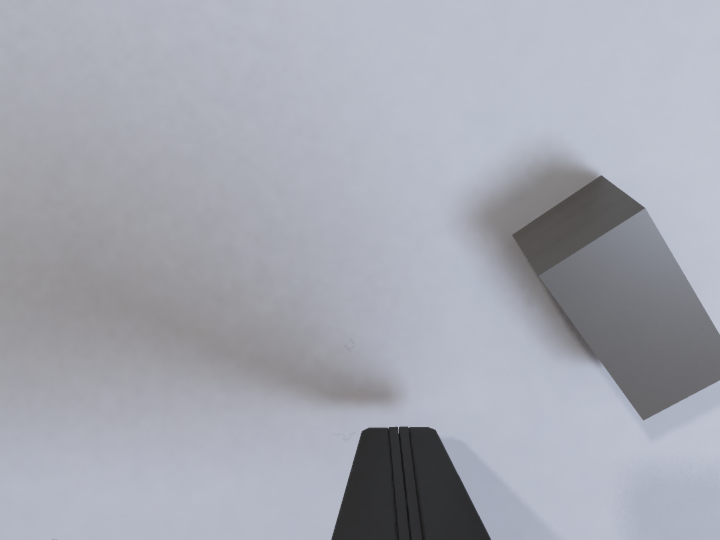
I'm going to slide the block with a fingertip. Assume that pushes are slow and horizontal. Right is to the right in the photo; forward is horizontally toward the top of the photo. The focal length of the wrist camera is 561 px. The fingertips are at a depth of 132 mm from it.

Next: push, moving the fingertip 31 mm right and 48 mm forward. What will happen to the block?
It slides, and turns clockwise by about 30° (seen from above).
